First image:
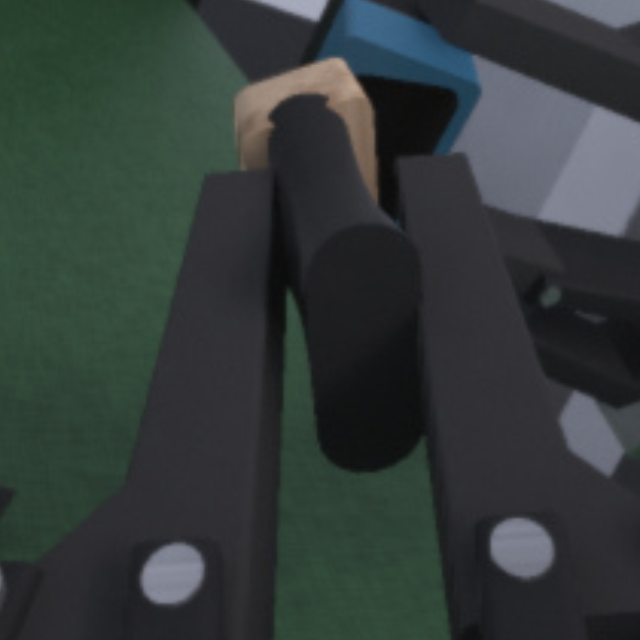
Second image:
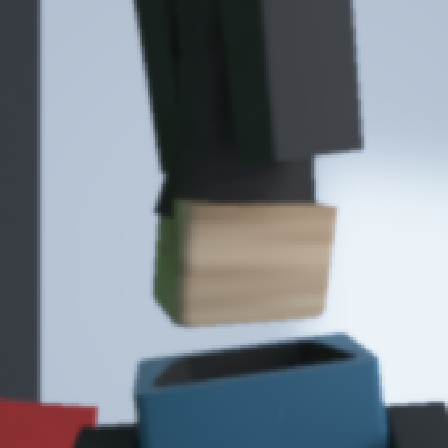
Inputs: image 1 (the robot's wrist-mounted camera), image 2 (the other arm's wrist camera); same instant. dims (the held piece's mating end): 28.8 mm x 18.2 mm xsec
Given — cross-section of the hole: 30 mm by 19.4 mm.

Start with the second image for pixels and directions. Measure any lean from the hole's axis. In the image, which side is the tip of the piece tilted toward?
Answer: Left
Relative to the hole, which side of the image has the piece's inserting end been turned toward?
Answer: Left
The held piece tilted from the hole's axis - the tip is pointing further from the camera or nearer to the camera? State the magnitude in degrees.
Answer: 7° further
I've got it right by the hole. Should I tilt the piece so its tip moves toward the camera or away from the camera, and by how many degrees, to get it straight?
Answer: Tip toward the camera, 7°
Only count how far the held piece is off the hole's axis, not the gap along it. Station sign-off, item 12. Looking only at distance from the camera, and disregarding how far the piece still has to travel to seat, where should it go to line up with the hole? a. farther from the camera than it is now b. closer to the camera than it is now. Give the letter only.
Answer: b
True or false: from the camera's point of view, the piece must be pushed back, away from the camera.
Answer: False
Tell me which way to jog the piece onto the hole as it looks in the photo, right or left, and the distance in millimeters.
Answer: Right, 2.2 millimeters
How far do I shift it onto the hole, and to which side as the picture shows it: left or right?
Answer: 2.2 mm to the right
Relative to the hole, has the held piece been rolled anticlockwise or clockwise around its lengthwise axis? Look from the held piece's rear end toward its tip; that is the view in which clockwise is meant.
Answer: Anticlockwise
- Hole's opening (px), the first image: [373, 146]
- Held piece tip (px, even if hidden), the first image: [294, 146]
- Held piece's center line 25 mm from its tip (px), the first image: [321, 221]
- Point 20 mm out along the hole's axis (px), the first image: [376, 219]
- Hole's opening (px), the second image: [250, 359]
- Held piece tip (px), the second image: [230, 308]
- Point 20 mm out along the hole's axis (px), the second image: [234, 229]
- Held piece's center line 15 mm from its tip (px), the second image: [238, 220]
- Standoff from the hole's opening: 6.3 mm
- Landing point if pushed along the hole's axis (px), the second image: [234, 345]
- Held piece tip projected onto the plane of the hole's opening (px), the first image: [296, 125]
